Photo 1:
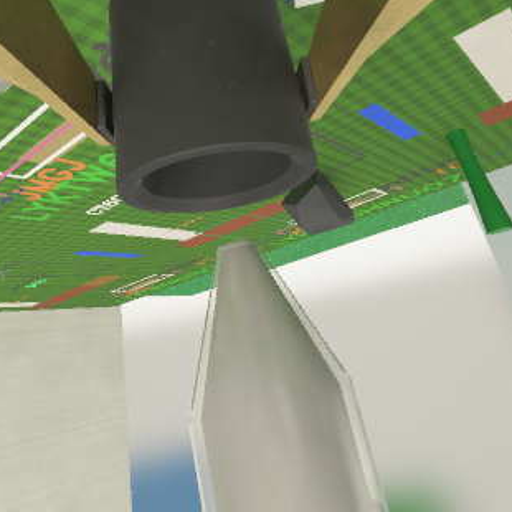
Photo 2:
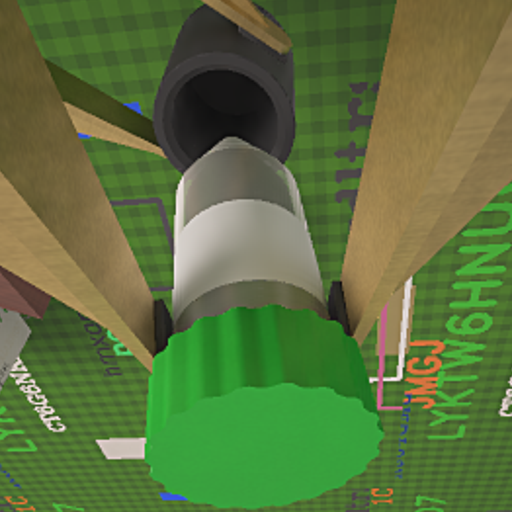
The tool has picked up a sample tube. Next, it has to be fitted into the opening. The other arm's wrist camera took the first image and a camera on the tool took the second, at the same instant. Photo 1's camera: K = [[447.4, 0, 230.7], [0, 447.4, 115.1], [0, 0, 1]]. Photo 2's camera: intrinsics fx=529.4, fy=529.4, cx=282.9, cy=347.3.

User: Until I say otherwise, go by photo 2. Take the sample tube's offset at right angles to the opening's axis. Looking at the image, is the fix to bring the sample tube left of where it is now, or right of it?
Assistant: The fix is to bring it left.
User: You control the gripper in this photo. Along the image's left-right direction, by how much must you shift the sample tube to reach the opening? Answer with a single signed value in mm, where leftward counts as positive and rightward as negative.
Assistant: +2.7 mm
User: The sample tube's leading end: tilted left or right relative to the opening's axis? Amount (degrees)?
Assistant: Left, 7°
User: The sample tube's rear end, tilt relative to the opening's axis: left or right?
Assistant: Right
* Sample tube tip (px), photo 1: [236, 243]
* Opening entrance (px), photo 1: [219, 184]
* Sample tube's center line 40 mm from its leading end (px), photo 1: [291, 496]
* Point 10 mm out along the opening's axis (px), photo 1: [227, 236]
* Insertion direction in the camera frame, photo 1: [-0.15, -0.89, 0.44]
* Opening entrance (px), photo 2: [224, 129]
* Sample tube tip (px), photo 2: [232, 149]
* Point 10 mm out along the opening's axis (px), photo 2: [221, 147]
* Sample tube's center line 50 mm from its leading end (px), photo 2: [246, 274]
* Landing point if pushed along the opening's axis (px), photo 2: [234, 129]
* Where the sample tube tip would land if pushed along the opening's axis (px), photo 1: [227, 187]
